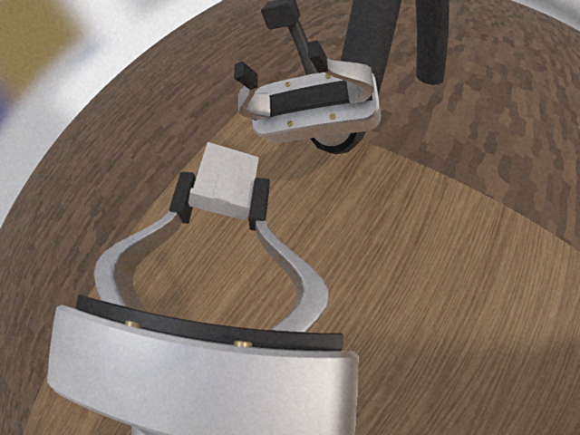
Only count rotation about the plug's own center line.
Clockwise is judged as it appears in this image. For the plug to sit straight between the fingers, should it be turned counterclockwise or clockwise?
counterclockwise
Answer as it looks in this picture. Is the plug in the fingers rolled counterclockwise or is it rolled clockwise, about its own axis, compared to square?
clockwise
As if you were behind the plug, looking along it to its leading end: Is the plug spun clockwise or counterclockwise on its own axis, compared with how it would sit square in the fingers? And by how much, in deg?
19° clockwise
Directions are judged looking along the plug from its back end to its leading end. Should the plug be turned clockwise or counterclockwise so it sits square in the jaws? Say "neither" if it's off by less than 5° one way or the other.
counterclockwise
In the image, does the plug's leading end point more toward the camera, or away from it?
away
